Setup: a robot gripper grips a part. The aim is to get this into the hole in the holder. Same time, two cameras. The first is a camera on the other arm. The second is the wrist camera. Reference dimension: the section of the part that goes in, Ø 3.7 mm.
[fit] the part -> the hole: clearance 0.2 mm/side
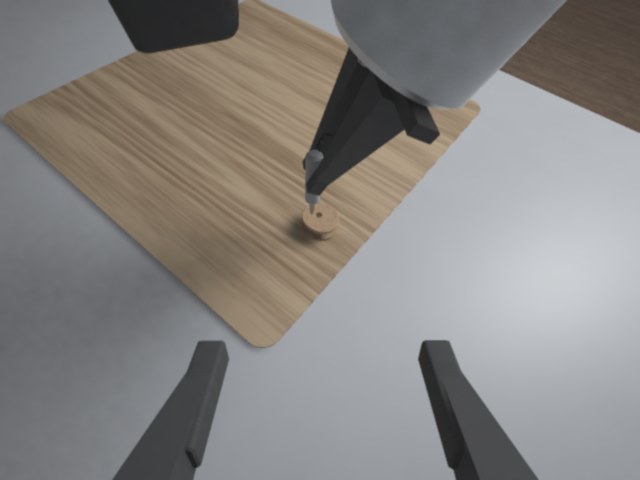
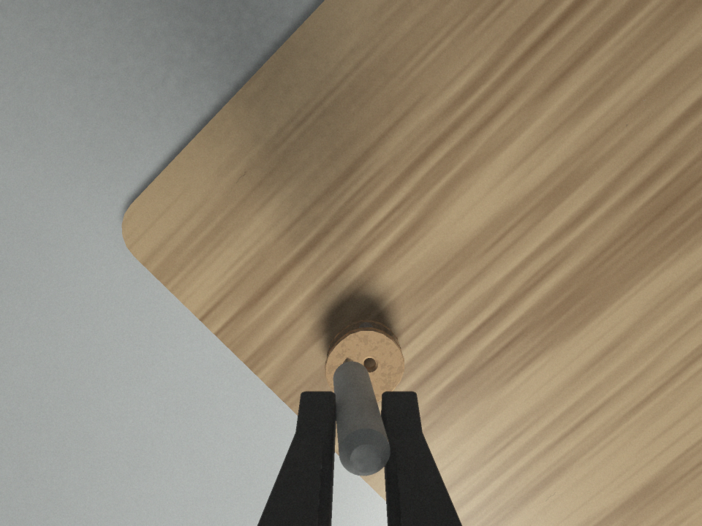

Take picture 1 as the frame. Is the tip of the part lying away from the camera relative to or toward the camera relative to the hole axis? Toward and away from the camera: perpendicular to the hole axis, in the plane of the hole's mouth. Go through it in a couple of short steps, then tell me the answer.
Picture 1: tip at x=311, y=214, hole at x=318, y=214
Picture 2: tip at x=347, y=358, hole at x=369, y=364
Let g be the gap along the axis, d the offset away from picture 1's camera, and s the offset to the right in picture 1
s ≈ -4.7 mm
In picture 1 it looks -0.3 mm out along the axis: 0.59 g + 0.8 d + 0.01 s = -0.3
In picture 2 it looks -6.6 mm across the axis (right is positive): 0.96 d - 0.26 s = -6.6
Solving: g = 10.6 mm, d = -8.1 mm
Final answer: Toward

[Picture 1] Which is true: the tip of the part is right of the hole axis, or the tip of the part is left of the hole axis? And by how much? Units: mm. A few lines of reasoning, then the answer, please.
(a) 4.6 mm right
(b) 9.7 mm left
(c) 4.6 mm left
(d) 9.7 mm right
Tip at x=311, y=214, hole at x=318, y=214
Gap along the axis ≈ 10.6 mm
Pushed straight in, it lands at x=311, y=223
Its miss has a component of 6.5 px left
Scale that way ≈ 1.4 px/mm
Offset = 6.5 / 1.4 = 4.6 mm
Final answer: c

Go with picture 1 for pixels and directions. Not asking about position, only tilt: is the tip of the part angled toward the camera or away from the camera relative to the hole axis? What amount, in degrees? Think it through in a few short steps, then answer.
If it were straight, the part would be seen about 36° from end-on
It's seen about 41° from end-on
Its rear end leans 41 - 36 = 5° away from the camera, so its tip points toward the camera
Final answer: Toward, 5°
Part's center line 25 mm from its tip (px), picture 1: x=312, y=188
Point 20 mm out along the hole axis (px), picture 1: x=320, y=197
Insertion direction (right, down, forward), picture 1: [-0.05, 0.52, 0.85]
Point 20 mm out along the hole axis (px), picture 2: x=371, y=390
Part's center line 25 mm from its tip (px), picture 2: x=354, y=394
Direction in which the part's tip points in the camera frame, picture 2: [-0.07, -0.15, 0.99]
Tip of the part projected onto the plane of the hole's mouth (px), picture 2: x=348, y=346

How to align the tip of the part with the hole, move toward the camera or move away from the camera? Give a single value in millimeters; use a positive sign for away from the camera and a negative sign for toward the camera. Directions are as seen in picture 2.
6.2
